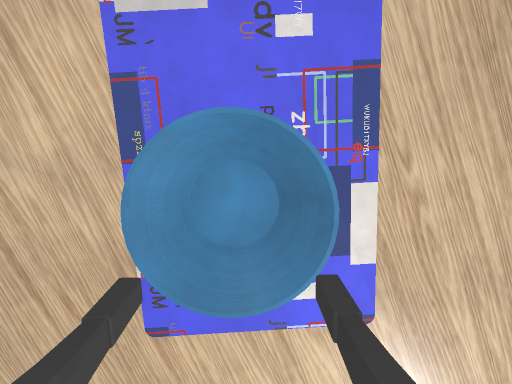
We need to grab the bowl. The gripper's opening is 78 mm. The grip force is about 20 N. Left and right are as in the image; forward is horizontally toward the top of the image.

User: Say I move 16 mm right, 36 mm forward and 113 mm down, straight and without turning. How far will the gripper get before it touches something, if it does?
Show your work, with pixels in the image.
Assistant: Path of the gripper's tip: (229, 288) to (258, 175)
Height above the table: 133 mm to 20 mm
After 91 mm, a finger hits the bowl at (321, 184).
Answer: About 91 mm
